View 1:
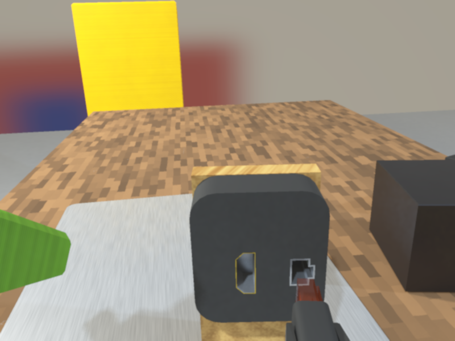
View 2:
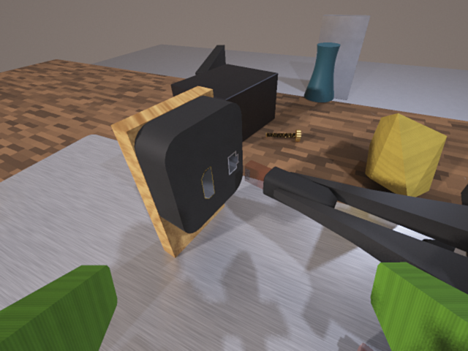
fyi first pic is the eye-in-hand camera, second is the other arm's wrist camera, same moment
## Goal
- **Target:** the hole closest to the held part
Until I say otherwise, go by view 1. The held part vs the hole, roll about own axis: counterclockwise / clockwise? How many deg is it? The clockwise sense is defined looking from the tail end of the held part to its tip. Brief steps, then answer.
Across its tip, its midline runs from (293, 289) to (315, 290)
Matched to the hole, that would run from (293, 290) to (315, 290)
So it's rolled about 2° clockwise
Answer: clockwise, 2°
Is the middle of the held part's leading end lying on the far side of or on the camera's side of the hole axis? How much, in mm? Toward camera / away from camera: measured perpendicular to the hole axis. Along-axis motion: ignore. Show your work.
View 1: tip at (304, 290), hole at (299, 272)
View 2: tip at (247, 170), hole at (232, 163)
Let g be the gap along the axis, d the offset away from view 1's camera, and s the offset to the right in view 1
s ≈ -0.3 mm
In view 1 it looks 7.2 mm out along the axis: 0.58 g + 0.81 d = 7.2
In view 2 it looks 9.9 mm out along the axis: 0.87 g + 0.42 d + 0.25 s = 9.9
Solving: g = 11.0 mm, d = 1.0 mm
Answer: far side, 1.0 mm
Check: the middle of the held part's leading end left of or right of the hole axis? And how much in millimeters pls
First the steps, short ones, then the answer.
Tip at (304, 290), hole at (299, 272)
Gap along the axis ≈ 11.0 mm
Pushed straight in, it lands at (299, 274)
Its miss has a component of 0.6 px left
Scale that way ≈ 2.33 px/mm
Offset = 0.6 / 2.33 = 0.3 mm
Answer: left, 0.3 mm
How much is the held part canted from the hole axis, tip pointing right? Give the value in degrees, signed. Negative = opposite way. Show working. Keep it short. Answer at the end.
Tip at (304, 290)
20 mm back along its center line: (311, 325)
If it were straight, that would be at (314, 325)
The difference has a component of 3.0 px left
At about 2.81 px/mm, that's 3.0 / 2.81 = 1.1 mm
Its tail end leans asin(1.1 / 20) = 3° that way, so its tip points right
Answer: +3
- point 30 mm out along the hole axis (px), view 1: (314, 321)
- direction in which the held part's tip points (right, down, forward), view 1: [0.05, -0.35, 0.93]
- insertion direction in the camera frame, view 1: [0.00, -0.34, 0.94]
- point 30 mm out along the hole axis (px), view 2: (276, 180)
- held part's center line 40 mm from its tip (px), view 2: (310, 198)
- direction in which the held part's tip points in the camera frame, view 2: [-0.80, -0.38, 0.48]
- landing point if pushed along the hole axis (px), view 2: (232, 164)
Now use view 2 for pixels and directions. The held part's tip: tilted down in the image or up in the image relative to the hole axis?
up
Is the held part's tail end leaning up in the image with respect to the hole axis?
no
